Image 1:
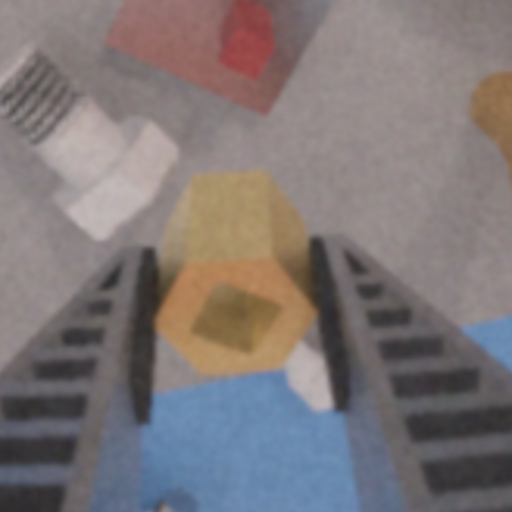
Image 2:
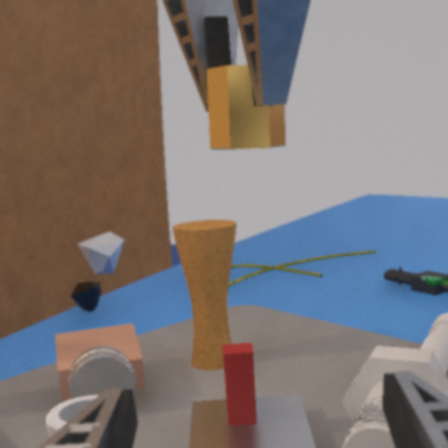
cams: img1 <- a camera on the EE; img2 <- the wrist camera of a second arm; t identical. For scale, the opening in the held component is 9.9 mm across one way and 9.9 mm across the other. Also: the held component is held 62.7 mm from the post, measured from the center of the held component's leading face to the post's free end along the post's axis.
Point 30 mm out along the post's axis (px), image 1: (249, 109)
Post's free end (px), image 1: (246, 54)
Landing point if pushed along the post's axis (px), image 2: (257, 347)
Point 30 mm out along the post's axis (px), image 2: (232, 255)
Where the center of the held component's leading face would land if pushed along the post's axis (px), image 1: (232, 76)
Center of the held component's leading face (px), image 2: (248, 147)
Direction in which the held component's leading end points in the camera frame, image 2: [0.03, 0.93, 0.37]
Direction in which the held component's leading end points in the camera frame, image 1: [-0.05, -0.54, 0.84]
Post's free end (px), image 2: (237, 348)
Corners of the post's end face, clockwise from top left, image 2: (222, 344), (251, 342), (253, 352), (222, 354)
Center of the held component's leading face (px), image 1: (234, 224)
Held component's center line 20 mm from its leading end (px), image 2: (245, 80)
